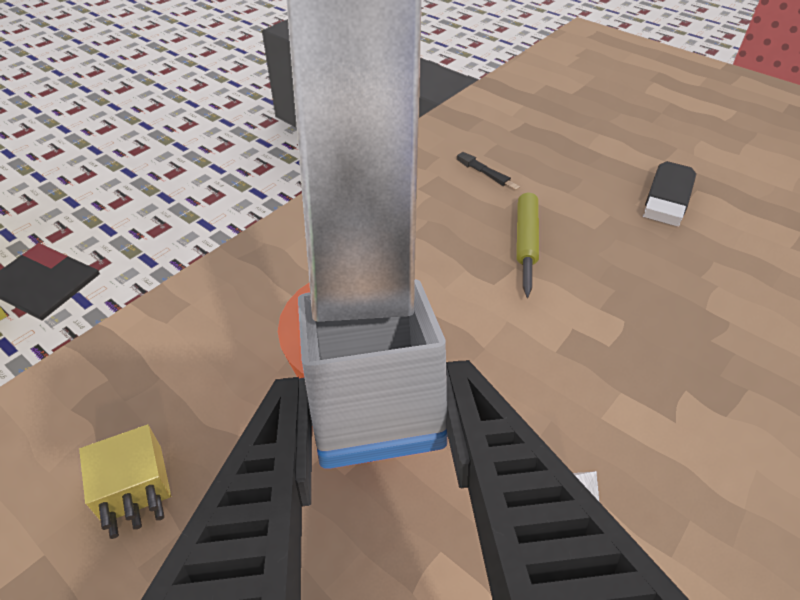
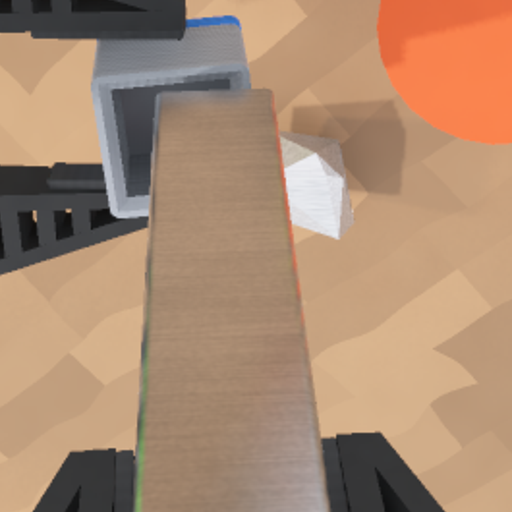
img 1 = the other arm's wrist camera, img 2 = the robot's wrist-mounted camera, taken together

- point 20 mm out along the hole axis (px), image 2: [180, 194]
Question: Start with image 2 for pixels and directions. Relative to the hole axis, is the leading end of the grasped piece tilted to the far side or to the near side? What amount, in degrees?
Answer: near side, 3°
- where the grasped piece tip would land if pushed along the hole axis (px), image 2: [216, 138]
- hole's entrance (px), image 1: [366, 317]
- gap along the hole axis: 2.2 mm
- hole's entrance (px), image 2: [178, 143]
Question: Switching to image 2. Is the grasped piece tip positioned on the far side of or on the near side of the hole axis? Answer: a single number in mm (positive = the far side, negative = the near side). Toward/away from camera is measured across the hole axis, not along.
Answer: -0.5
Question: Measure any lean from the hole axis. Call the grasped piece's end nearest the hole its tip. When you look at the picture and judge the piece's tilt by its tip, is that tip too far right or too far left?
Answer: The tip is too far right.
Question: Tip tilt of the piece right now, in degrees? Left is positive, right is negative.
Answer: -2°
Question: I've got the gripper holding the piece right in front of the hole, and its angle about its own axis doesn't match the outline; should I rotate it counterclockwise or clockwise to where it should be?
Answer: Rotate it 3° counterclockwise.
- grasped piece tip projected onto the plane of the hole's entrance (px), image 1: [361, 301]
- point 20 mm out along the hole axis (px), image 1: [357, 226]
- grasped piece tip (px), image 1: [360, 292]
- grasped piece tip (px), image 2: [216, 143]
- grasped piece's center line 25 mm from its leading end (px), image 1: [357, 177]
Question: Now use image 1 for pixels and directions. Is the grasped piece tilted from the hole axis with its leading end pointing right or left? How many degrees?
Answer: left, 3°
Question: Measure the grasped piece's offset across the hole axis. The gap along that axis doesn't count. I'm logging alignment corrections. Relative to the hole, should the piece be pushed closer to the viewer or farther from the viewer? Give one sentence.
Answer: It should be pushed closer to the viewer.
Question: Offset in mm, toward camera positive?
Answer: -6.6 mm
